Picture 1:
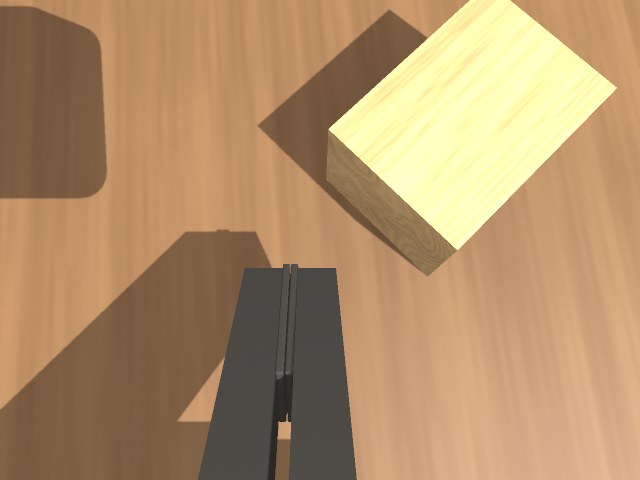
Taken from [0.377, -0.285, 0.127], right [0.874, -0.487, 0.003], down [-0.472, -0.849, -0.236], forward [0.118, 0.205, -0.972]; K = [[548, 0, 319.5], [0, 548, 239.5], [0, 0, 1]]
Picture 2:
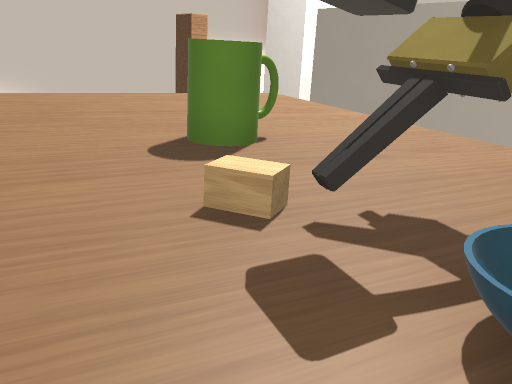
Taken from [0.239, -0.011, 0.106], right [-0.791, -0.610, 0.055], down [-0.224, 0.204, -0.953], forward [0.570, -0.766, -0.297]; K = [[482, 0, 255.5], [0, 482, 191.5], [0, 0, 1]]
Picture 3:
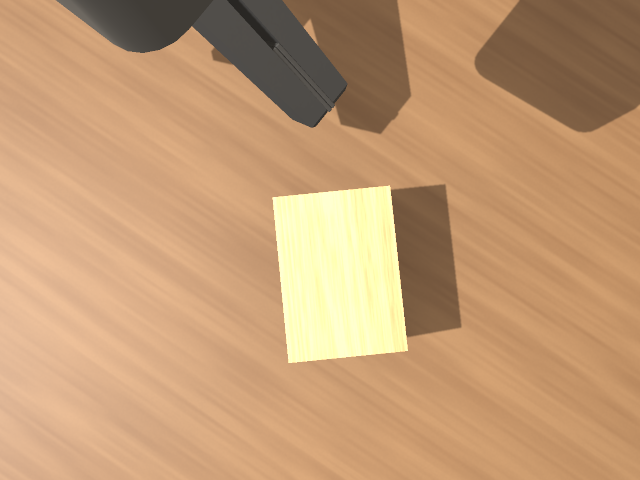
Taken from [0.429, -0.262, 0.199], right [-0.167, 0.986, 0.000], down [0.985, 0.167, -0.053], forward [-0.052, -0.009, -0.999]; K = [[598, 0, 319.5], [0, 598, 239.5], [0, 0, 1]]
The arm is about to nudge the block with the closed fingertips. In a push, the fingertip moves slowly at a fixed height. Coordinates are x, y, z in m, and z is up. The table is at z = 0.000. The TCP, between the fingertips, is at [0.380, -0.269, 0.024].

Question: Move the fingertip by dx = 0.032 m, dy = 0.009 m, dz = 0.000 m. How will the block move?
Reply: It slides along with almost no turn.

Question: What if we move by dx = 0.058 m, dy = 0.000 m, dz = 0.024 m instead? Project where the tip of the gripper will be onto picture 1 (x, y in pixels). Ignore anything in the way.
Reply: [607, 88]
